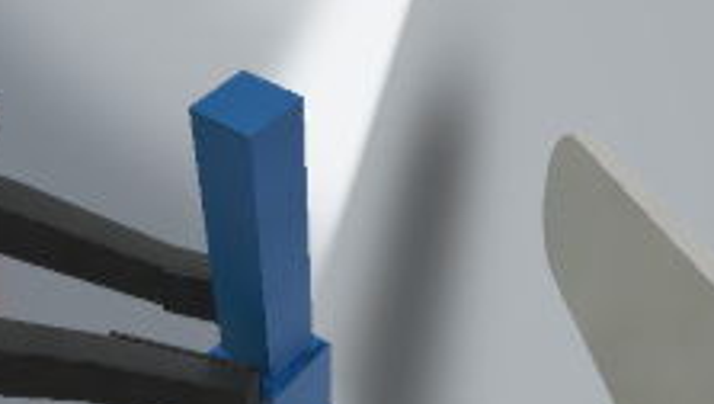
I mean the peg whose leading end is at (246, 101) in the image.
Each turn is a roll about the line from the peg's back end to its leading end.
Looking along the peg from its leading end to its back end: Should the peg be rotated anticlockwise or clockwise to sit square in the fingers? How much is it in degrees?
anticlockwise, 20°
